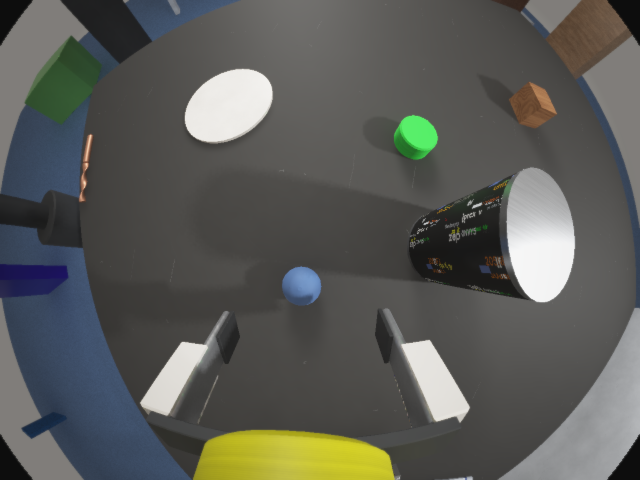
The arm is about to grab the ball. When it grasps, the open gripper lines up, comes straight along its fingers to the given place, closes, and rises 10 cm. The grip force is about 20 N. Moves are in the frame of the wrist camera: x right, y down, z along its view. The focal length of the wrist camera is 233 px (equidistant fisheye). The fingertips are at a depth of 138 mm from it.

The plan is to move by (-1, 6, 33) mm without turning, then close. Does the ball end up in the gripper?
No
